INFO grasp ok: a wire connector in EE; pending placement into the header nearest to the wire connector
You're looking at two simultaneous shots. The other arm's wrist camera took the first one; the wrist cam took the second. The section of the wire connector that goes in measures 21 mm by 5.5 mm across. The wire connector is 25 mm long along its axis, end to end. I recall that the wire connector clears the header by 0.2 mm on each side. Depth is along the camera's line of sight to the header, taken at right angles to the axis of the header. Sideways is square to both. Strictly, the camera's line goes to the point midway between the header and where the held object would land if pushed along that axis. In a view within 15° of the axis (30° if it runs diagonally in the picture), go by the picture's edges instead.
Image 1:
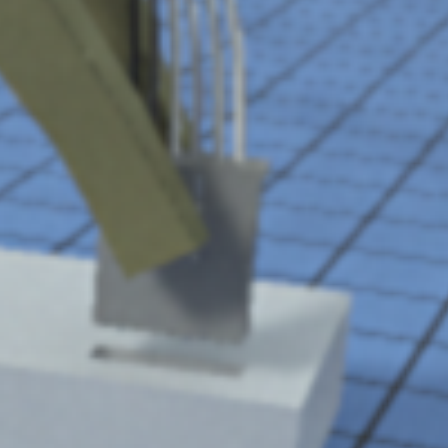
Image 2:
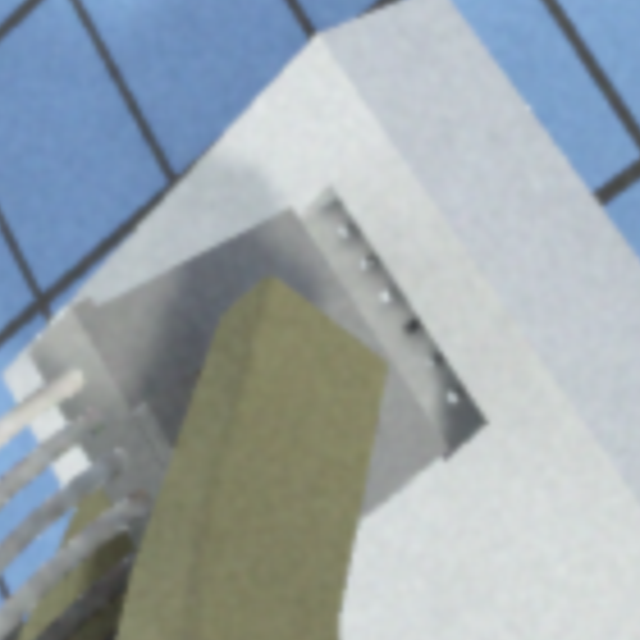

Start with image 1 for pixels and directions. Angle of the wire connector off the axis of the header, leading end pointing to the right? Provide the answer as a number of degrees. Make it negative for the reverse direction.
0
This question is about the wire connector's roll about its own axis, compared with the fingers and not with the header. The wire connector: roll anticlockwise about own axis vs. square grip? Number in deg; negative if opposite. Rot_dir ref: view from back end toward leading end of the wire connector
3
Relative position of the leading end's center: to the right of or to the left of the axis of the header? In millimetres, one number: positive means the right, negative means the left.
0.0
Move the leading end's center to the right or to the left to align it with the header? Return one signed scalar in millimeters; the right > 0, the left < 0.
0.0
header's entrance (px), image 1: [167, 361]
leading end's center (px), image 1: [170, 329]
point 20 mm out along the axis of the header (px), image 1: [178, 224]
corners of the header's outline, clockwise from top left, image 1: [97, 344], [248, 365], [240, 379], [87, 357]
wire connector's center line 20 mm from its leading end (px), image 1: [181, 190]
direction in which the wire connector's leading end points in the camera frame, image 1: [-0.01, 0.94, 0.34]
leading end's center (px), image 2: [350, 341]
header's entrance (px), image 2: [385, 319]
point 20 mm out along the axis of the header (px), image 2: [225, 420]
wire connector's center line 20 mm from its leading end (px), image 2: [181, 448]
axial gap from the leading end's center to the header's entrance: 4.8 mm
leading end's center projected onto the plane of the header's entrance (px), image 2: [385, 319]
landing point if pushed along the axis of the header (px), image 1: [167, 361]
